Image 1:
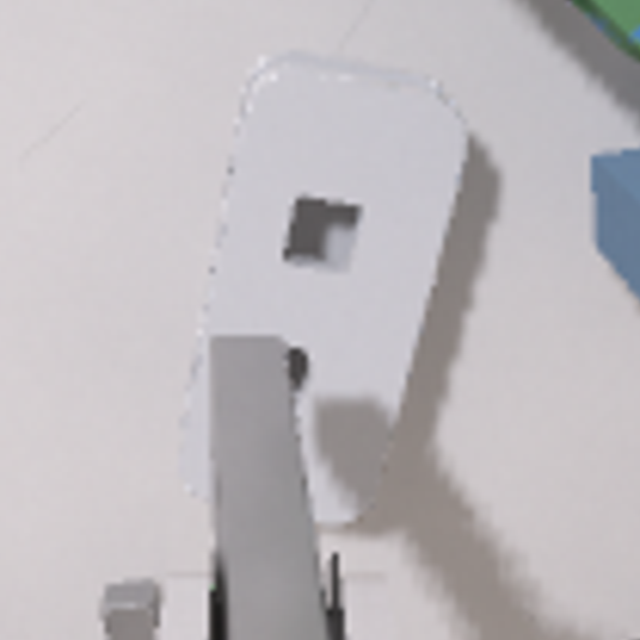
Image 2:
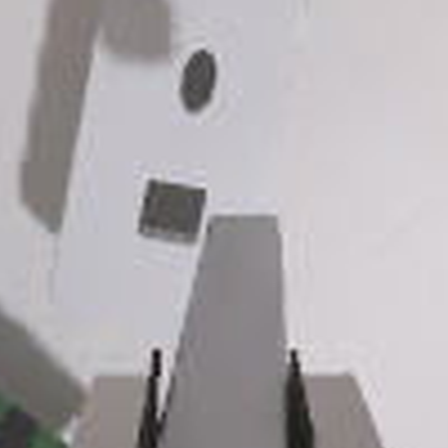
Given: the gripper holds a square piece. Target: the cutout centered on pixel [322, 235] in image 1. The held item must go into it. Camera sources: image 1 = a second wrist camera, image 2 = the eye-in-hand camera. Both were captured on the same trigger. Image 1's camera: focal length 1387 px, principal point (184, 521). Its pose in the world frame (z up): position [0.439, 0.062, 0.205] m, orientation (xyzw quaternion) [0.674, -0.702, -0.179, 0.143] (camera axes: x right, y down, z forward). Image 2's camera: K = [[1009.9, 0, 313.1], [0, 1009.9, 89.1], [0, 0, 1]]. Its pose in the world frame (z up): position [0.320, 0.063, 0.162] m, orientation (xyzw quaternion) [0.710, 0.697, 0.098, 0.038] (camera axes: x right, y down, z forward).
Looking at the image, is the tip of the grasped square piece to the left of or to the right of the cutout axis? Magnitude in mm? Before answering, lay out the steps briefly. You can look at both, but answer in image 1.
Tip at (245, 369), cutout at (322, 235)
Gap along the axis ≈ 41.6 mm
Pushed straight in, it lands at (246, 282)
Its miss has a component of 80.8 px left
Scale that way ≈ 6.03 px/mm
Offset = 80.8 / 6.03 = 13.4 mm
Answer: Left, 13.4 mm

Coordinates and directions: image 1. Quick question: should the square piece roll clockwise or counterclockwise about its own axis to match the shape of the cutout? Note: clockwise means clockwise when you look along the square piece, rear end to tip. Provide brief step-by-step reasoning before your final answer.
Across its tip, its midline runs from (212, 369) to (279, 369)
Matched to the cutout, that would run from (213, 364) to (278, 374)
So it's rolled about 10° counterclockwise
Answer: Clockwise

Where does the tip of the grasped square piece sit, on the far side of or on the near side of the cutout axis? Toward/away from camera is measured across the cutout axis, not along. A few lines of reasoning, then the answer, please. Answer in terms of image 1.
Image 1: tip at (245, 369), cutout at (322, 235)
Image 2: tip at (243, 249), cutout at (171, 213)
Let g be the gap along the axis, d the offset away from image 1's camera, and s the offset to the right in image 1
s ≈ -13.4 mm
In image 1 it looks 15.8 mm out along the axis: 0.26 g + 0.96 d + 0.1 s = 15.8
In image 2 it looks 3.7 mm out along the axis: 0.31 g - 0.92 d + 0.25 s = 3.7
Solving: g = 42.0 mm, d = 6.5 mm
Answer: Far side

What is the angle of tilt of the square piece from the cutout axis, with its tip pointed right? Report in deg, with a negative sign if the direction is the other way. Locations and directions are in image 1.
-2

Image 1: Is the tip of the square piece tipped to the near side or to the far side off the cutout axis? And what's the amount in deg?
Near side, 5°

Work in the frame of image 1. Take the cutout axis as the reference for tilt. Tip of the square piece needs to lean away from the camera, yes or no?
Yes

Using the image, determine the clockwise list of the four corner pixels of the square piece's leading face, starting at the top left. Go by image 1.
(213, 338), (280, 338), (278, 399), (212, 400)

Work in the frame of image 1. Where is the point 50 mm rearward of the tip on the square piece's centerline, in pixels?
(264, 561)

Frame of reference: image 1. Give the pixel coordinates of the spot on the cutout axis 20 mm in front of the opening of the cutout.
(329, 270)

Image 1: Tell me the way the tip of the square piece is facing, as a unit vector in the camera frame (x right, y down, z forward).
[0.00, -0.51, 0.86]

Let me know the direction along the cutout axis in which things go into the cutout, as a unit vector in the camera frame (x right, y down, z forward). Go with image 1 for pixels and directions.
[0.04, -0.45, 0.89]

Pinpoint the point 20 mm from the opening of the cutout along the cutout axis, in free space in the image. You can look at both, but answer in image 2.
(165, 249)

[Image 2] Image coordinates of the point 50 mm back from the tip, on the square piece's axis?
(231, 387)

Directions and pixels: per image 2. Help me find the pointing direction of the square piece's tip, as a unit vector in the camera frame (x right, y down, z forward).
[-0.04, -0.12, 0.99]

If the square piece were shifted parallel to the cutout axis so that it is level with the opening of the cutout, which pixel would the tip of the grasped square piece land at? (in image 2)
(239, 172)

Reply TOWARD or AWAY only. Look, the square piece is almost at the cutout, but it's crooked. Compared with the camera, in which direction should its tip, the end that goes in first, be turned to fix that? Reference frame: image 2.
TOWARD

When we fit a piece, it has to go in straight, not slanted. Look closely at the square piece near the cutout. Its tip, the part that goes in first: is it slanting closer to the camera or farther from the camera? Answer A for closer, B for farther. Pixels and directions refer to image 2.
B

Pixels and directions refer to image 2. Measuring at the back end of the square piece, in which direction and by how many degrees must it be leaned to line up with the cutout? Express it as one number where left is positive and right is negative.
-3°

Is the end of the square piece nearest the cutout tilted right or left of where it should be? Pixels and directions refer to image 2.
right
